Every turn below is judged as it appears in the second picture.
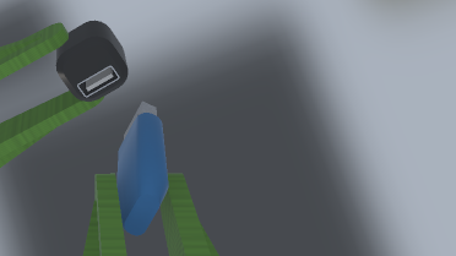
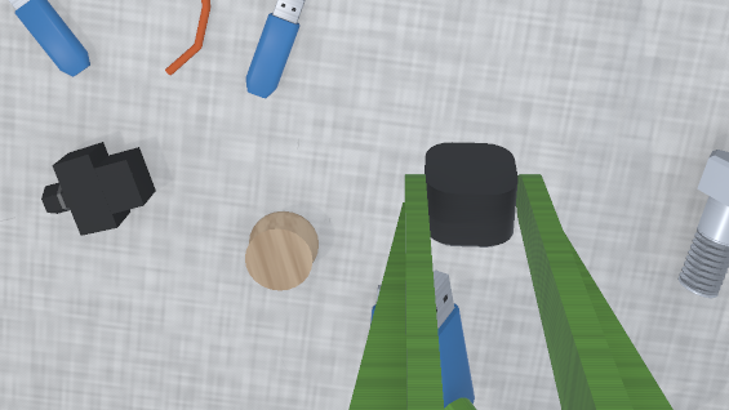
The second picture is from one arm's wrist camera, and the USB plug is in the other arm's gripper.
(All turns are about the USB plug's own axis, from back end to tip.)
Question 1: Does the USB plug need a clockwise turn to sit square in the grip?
yes

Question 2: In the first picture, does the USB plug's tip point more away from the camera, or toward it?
away

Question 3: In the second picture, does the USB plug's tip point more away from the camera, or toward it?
toward
